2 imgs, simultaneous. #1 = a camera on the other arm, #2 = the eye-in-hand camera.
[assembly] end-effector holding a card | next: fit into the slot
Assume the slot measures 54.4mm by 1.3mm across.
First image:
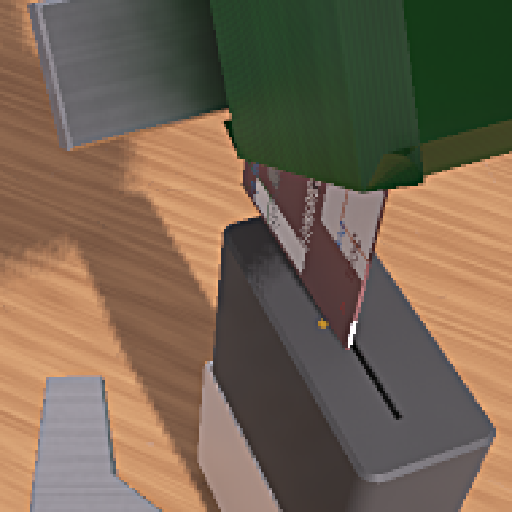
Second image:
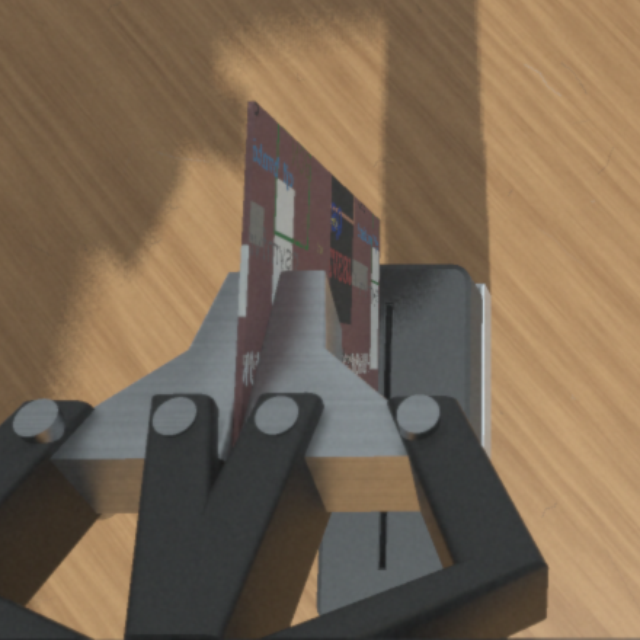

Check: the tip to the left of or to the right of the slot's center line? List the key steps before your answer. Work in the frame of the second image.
Tip at [376, 343], slot at [385, 432]
Gap along the axis ≈ 0.2 mm
Pushed straight in, it lands at [376, 343]
Its miss has a component of 10.7 px left
Scale that way ≈ 4.63 px/mm
Offset = 10.7 / 4.63 = 2.3 mm
So: Left
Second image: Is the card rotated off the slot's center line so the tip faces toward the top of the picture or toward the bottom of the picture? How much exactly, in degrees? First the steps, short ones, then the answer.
Tip at [376, 343]
50 mm back along its center line: [319, 338]
If it were straight, that would be at [320, 338]
The difference has a component of 0.0 px toward the top of the picture
At about 6.49 px/mm, that's 0.0 / 6.49 = 0.0 mm
Its tail end leans asin(0.0 / 50) = 0° that way
So: 0°
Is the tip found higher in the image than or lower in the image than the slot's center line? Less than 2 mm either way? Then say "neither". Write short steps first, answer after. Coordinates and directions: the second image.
Tip at [376, 343], slot at [385, 432]
Gap along the axis ≈ 0.2 mm
Pushed straight in, it lands at [376, 343]
Its miss has a component of 89.1 px toward the top of the picture
Scale that way ≈ 4.77 px/mm
Offset = 89.1 / 4.77 = 18.7 mm
So: Higher
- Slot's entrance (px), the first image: [338, 319]
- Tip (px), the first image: [292, 262]
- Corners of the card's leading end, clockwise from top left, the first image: [243, 189], [247, 188], [346, 345], [342, 346]
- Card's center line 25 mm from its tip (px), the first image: [304, 183]
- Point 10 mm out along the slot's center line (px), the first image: [344, 290]
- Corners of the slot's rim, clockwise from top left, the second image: [385, 308], [391, 308], [385, 563], [378, 563]
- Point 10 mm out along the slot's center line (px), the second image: [377, 436]
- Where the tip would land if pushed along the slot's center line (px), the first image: [291, 262]
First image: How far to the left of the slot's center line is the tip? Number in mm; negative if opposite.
12.5
